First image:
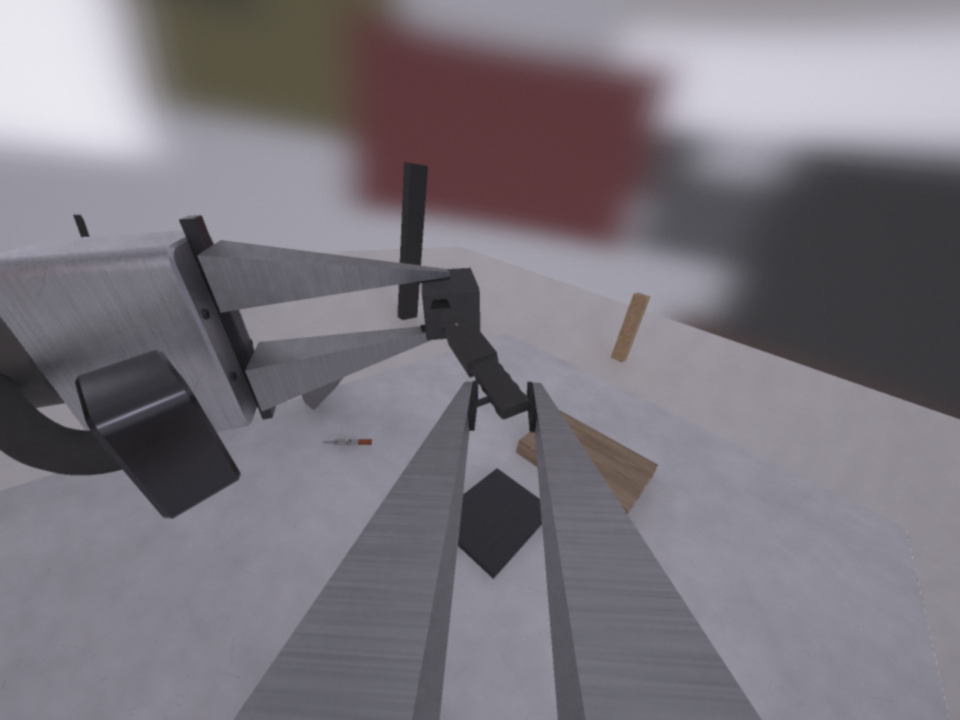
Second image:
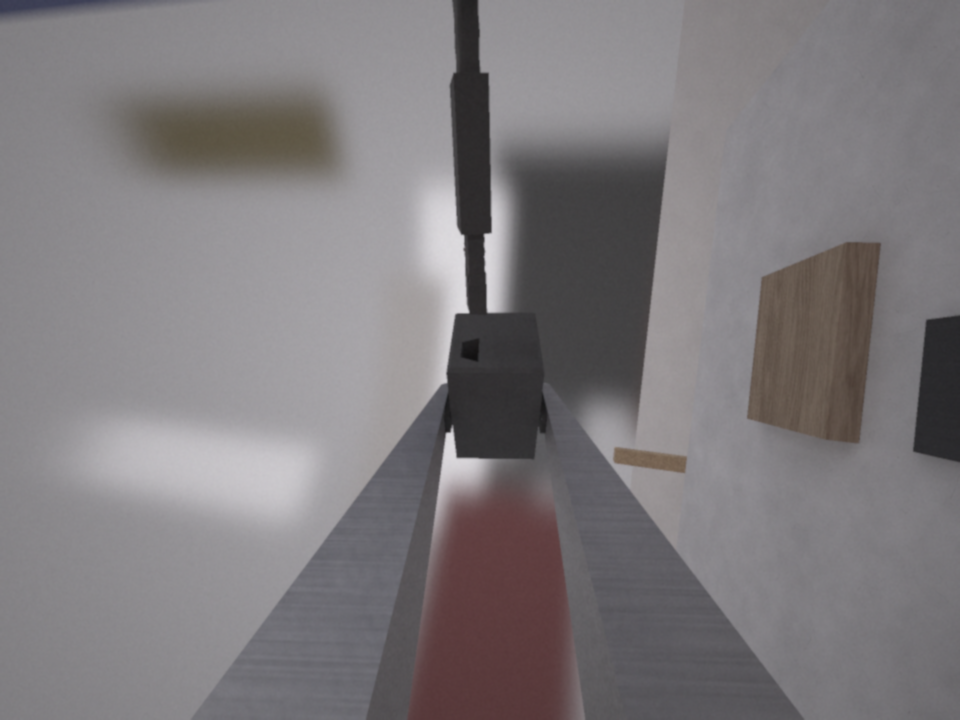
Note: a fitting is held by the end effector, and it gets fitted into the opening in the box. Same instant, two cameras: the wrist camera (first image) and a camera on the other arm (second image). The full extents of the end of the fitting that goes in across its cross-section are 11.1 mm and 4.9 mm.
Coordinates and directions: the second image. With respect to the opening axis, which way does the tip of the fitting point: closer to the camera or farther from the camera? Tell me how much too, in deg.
11.6° closer
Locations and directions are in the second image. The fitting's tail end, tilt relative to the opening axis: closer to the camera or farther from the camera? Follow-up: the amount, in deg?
11.6° farther
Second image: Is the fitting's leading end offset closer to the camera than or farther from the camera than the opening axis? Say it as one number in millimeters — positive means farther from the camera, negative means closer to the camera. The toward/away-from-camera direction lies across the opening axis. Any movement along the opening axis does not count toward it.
3.1
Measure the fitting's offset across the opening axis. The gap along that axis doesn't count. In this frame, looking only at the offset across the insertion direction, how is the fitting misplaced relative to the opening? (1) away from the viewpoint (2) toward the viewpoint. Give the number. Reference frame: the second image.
1
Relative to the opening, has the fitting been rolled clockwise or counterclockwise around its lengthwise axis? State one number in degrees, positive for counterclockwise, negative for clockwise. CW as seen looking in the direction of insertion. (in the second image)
9.7
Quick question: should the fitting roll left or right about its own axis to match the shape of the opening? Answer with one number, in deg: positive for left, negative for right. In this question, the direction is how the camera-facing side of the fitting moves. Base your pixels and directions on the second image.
9.7
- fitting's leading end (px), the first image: (448, 316)
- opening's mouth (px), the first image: (440, 304)
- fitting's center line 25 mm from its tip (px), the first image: (462, 335)
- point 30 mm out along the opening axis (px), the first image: (443, 327)
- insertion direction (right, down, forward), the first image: [-0.14, -0.50, 0.86]
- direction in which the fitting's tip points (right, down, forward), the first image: [-0.33, -0.47, 0.82]
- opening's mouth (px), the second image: (470, 349)
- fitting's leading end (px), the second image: (476, 309)
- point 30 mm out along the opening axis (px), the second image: (464, 256)
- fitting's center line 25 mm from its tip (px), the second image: (472, 218)
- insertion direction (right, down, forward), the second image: [0.03, 0.76, 0.65]
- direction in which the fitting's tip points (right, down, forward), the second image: [0.03, 0.87, 0.48]
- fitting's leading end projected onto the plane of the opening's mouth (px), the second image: (477, 342)
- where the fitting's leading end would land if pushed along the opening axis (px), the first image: (446, 307)
